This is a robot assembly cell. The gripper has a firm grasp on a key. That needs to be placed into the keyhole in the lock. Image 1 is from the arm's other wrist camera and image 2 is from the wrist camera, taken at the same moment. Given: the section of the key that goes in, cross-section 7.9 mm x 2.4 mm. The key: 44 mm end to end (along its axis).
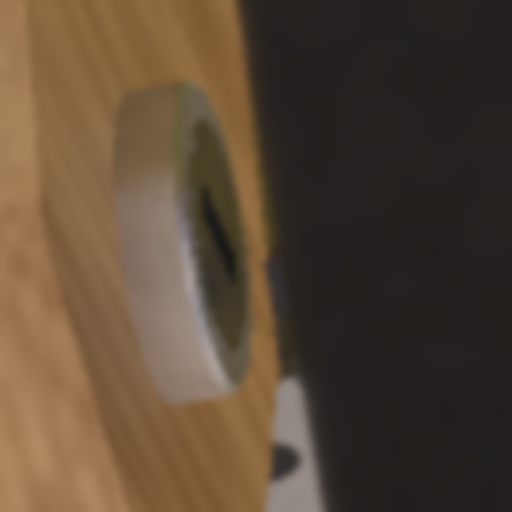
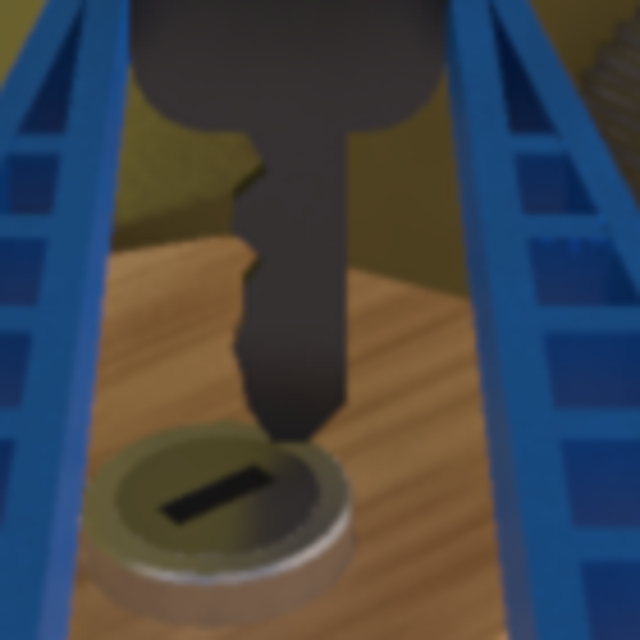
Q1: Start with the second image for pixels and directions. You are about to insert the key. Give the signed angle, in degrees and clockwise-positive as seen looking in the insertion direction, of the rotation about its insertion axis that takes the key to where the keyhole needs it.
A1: -37°
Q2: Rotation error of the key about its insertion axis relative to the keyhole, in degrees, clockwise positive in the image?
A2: +37
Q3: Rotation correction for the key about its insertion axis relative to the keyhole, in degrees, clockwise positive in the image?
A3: -37
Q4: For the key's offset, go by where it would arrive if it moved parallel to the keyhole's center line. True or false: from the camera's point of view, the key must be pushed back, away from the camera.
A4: False
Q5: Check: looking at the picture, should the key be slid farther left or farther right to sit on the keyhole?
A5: Farther left
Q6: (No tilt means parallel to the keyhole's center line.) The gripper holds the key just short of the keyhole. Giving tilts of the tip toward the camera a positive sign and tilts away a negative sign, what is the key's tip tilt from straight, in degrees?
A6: +4°
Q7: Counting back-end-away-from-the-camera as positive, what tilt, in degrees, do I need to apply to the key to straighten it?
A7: -4 degrees
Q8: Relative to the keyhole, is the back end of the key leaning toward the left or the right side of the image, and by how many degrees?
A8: Toward the right side, 2 degrees
